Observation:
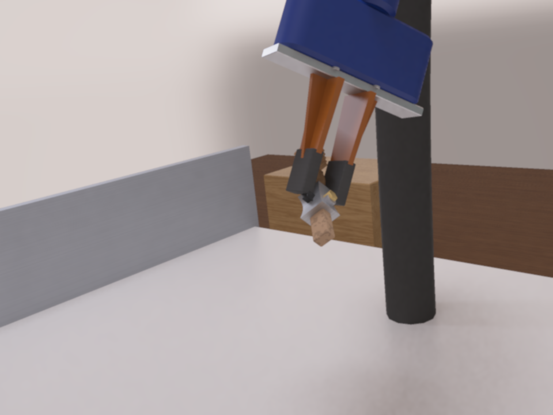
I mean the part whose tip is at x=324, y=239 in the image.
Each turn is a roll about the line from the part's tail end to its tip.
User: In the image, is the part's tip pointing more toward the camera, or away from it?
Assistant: Toward
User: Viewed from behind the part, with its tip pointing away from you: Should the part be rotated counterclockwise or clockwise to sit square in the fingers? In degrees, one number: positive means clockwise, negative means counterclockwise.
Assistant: 16
